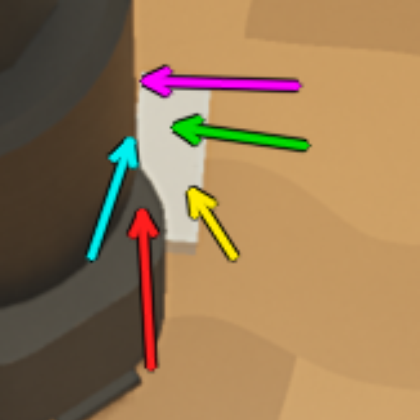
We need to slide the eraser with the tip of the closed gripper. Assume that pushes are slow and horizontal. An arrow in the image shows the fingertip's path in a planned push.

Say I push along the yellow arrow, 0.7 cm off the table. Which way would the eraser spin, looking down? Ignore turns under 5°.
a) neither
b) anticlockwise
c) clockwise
c
